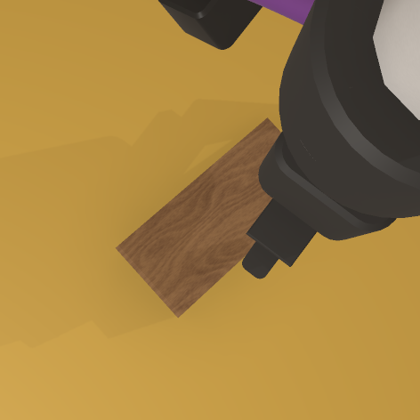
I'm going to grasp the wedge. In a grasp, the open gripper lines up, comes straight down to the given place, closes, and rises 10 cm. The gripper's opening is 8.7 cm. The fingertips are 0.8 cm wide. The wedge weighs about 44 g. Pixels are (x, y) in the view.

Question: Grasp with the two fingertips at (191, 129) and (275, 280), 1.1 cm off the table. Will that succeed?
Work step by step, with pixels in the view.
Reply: Way in: clear.
The fingers overlap it by 0.6 cm from their tips.
Width at the pads: 4.6 cm
Once gripped, the pads press on it about 15° from head-on.
Weight: about 44 g
Center of mass: (203, 232), 2.0 cm horizontally from the middle of where it's gripped
The pads can hold that.
Answer: Yes
